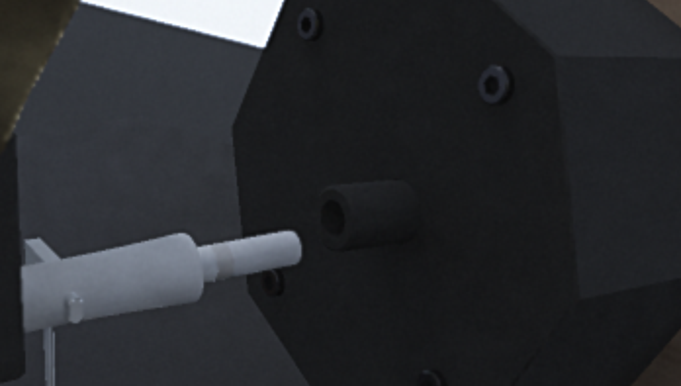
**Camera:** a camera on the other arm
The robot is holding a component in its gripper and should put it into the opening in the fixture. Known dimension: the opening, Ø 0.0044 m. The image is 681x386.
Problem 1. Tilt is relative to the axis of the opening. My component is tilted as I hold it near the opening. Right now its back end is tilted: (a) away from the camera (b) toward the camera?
a
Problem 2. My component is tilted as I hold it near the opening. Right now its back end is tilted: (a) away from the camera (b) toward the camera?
a
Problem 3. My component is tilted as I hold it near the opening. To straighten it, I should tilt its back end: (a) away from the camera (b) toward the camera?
b
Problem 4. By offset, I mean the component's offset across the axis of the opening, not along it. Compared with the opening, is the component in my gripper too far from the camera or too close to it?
It's too far from the camera.
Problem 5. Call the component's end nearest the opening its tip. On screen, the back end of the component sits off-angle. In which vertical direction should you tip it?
Up
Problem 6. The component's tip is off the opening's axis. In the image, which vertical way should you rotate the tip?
Down
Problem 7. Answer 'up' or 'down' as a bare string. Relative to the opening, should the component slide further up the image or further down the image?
up
